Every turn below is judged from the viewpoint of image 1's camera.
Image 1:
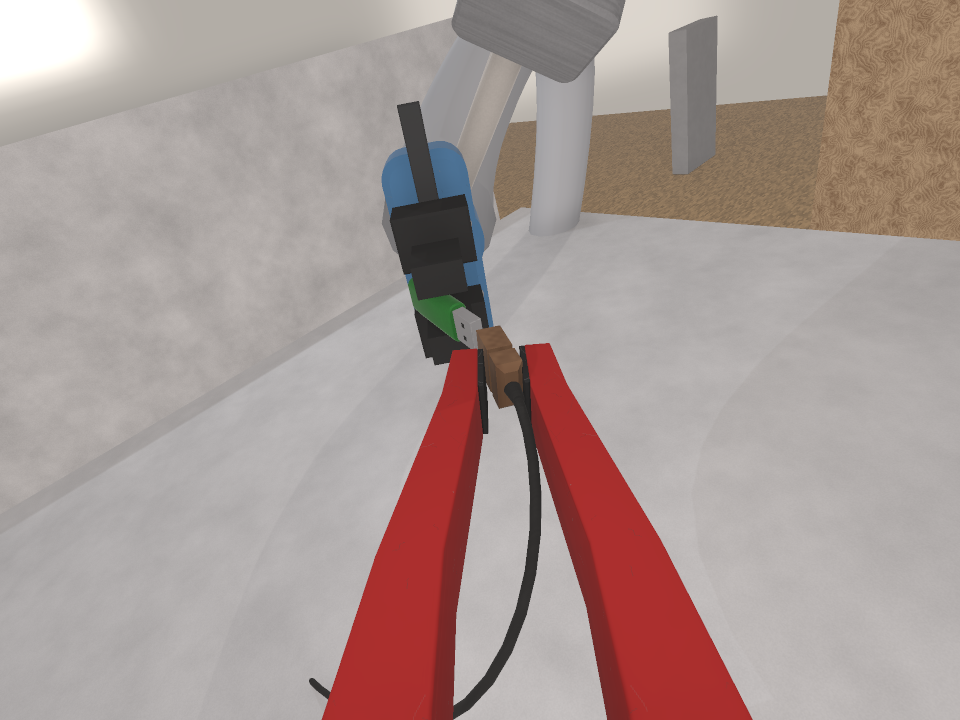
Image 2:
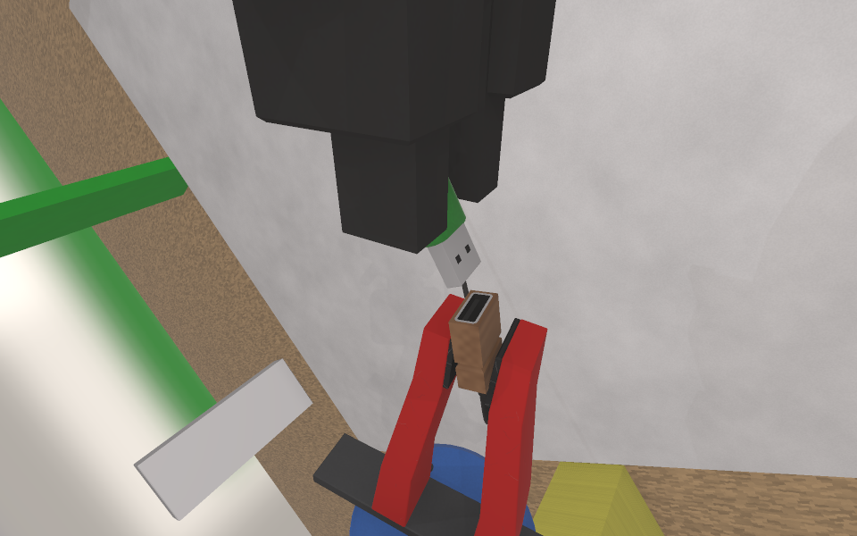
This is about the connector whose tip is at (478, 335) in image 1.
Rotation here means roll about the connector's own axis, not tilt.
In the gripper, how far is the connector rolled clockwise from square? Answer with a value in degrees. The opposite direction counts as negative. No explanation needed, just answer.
-1
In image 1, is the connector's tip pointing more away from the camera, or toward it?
Toward
